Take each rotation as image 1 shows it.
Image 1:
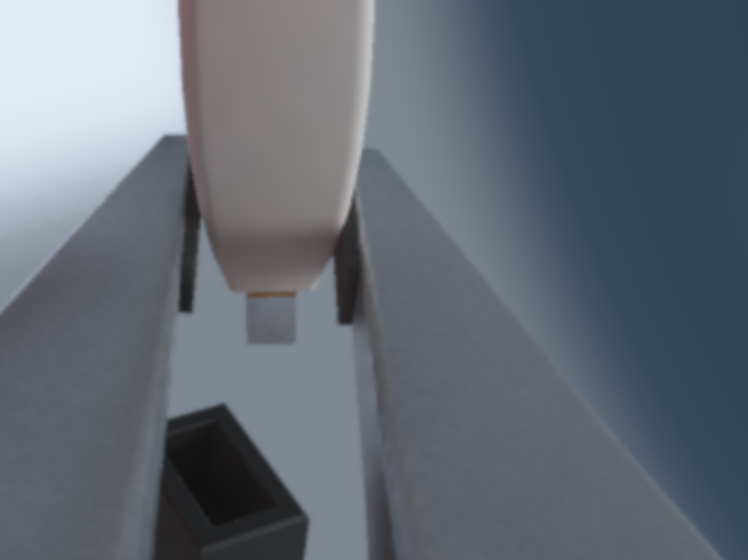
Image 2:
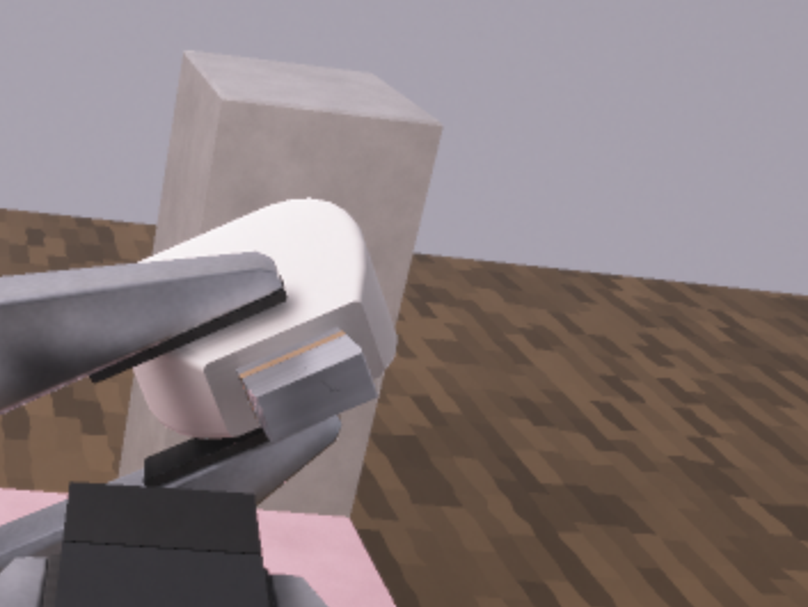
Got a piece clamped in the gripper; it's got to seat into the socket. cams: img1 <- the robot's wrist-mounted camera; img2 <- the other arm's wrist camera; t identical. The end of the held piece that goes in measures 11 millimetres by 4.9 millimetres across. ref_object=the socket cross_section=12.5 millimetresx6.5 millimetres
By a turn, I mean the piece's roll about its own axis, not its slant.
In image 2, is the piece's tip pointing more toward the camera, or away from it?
toward
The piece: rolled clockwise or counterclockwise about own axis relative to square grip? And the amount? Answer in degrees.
counterclockwise, 3 degrees
